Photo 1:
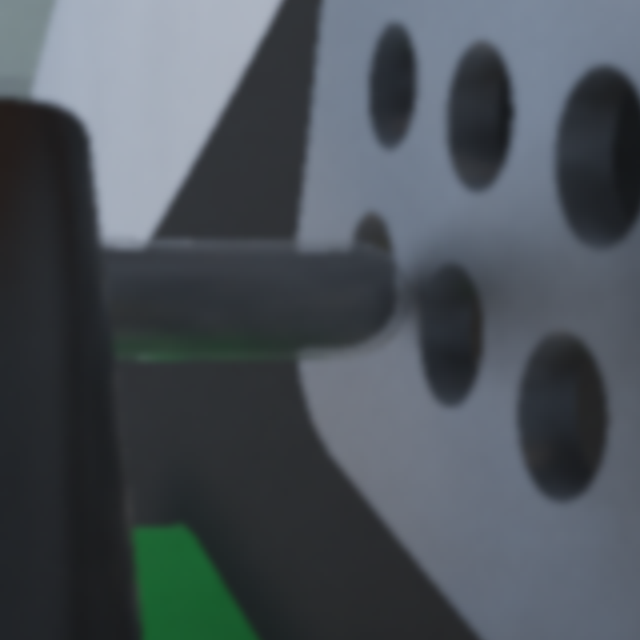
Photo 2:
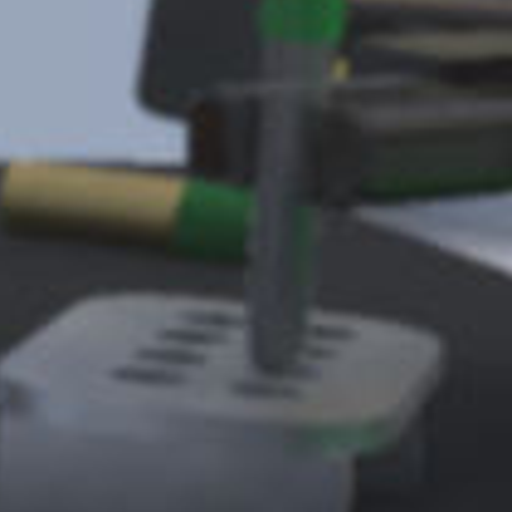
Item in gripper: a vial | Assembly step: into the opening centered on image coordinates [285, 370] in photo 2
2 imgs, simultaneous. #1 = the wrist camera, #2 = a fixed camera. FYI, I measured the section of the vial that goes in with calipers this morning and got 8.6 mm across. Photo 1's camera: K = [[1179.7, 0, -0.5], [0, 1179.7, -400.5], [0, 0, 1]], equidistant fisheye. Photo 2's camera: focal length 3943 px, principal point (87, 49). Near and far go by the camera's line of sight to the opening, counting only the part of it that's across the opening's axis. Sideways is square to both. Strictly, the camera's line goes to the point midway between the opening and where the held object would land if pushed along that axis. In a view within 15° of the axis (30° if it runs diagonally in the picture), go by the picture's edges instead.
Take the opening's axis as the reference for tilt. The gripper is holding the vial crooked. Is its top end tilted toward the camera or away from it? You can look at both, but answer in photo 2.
toward
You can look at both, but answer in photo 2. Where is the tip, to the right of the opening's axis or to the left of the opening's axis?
left
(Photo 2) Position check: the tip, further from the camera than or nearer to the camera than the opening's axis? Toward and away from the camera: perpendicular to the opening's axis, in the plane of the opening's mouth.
nearer
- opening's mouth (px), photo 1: (449, 335)
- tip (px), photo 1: (405, 298)
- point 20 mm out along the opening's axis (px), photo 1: (150, 346)
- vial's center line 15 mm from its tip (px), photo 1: (198, 300)
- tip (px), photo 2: (272, 378)
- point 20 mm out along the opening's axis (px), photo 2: (298, 217)
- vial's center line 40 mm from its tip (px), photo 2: (297, 69)
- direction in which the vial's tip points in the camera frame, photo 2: [-0.07, 0.98, 0.16]
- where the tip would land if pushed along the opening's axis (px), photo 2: (272, 379)
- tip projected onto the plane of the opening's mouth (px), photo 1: (407, 297)
